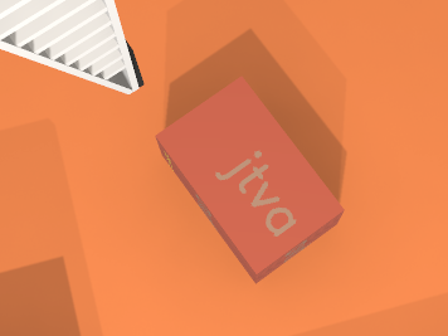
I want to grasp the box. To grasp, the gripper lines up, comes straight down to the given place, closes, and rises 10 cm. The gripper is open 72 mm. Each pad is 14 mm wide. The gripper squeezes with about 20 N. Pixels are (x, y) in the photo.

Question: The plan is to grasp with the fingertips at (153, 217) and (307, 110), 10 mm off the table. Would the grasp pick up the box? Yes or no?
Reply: Yes
